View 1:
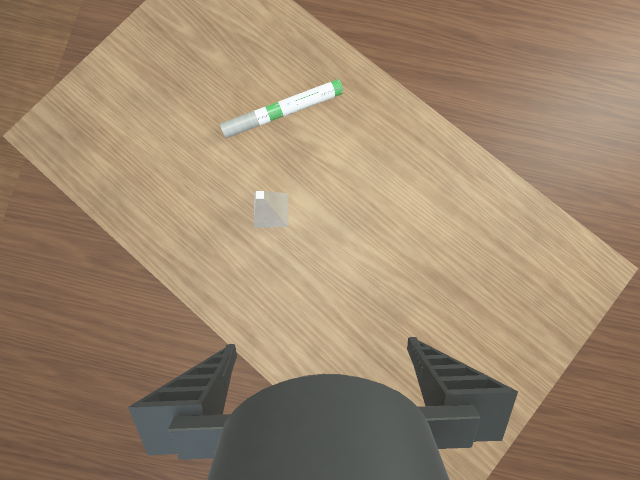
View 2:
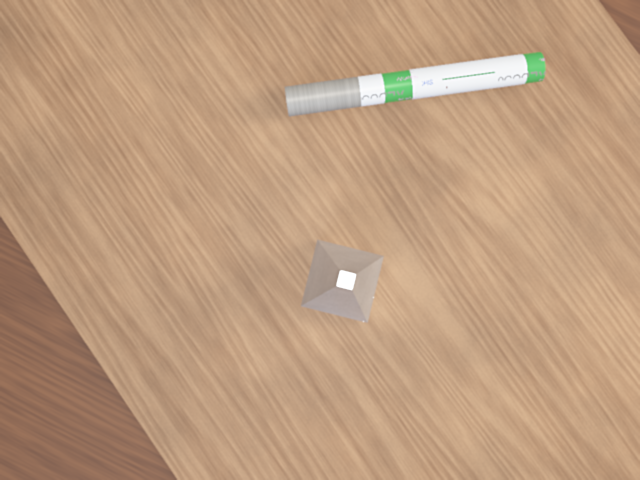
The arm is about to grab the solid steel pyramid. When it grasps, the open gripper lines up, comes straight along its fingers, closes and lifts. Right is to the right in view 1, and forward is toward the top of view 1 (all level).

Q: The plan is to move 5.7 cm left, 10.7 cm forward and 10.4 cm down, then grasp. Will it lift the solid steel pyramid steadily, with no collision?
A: Yes.

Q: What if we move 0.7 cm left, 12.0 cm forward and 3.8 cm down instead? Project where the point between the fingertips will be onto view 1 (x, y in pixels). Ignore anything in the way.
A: [312, 166]

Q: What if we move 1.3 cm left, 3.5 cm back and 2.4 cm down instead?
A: [300, 394]
